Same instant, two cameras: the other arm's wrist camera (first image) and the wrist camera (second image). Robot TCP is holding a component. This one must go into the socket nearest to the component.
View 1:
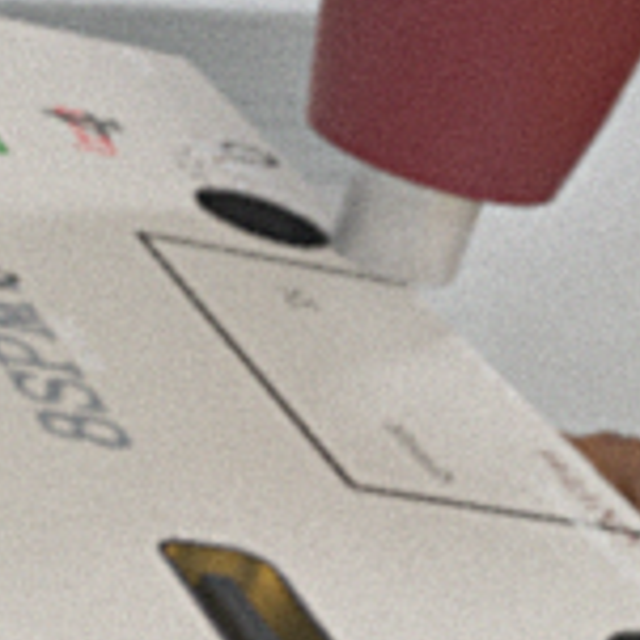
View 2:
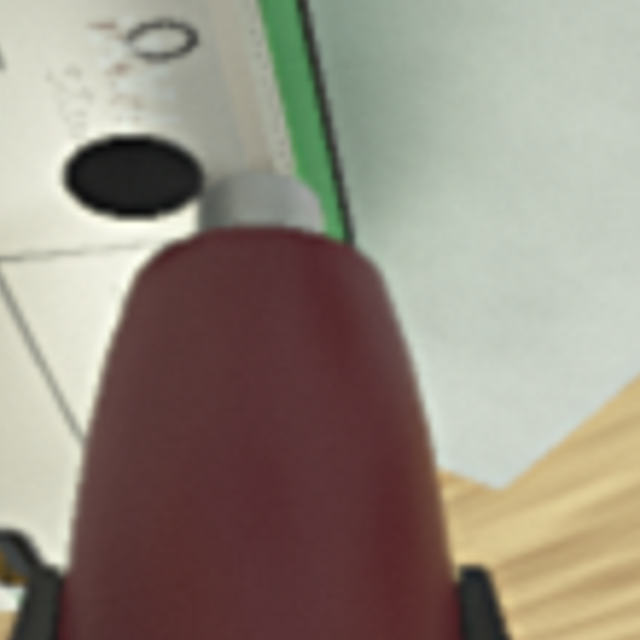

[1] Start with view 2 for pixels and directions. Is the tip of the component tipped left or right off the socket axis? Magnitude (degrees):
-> 2.2° right
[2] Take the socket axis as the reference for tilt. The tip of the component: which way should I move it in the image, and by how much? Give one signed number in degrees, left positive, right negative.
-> 2.2°
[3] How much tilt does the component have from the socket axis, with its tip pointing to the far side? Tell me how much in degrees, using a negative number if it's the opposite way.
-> 0.3
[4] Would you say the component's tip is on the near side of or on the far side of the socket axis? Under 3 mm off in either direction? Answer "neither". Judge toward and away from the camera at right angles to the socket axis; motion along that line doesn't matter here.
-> far side
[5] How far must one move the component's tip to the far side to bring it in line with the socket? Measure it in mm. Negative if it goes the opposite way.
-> -4.0
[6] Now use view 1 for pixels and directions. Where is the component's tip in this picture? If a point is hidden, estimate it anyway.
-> (391,261)
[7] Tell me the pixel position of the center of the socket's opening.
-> (261,217)
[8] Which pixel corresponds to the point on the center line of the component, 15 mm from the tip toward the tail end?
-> (451,98)
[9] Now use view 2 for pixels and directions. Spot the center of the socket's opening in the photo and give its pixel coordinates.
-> (132,179)
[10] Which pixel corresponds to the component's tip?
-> (258,208)
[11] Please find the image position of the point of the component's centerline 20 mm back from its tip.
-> (258,402)
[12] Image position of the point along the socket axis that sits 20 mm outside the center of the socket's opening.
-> (130,375)
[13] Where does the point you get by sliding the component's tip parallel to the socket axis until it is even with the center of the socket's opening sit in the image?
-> (258,205)
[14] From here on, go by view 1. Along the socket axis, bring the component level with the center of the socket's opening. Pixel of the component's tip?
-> (389,265)
